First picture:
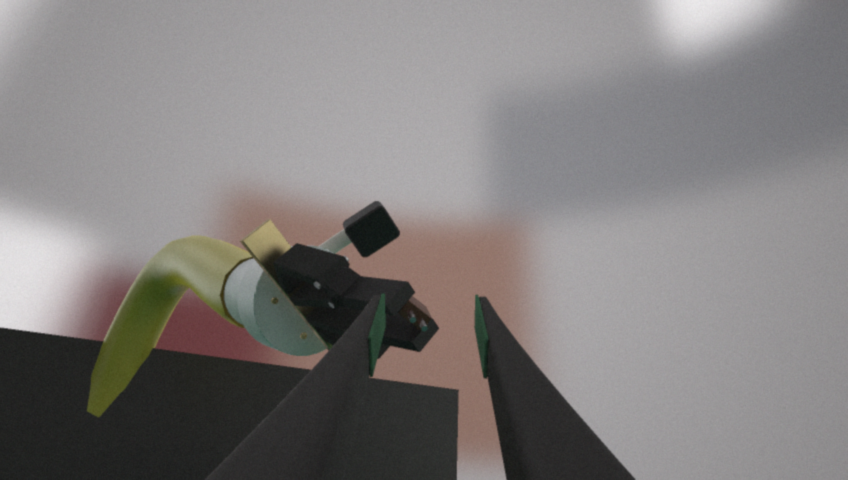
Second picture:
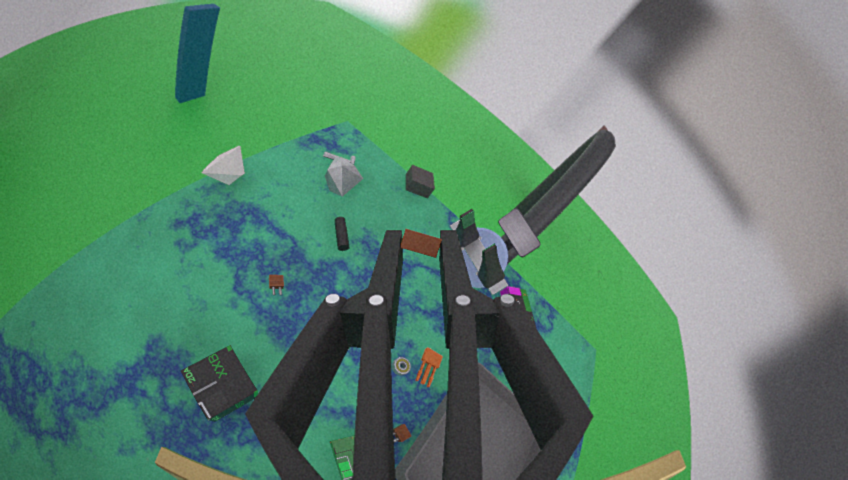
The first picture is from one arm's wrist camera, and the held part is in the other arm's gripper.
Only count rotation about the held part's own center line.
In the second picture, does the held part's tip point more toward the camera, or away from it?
away

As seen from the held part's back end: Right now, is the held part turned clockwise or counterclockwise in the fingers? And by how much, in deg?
clockwise, 16.2 degrees
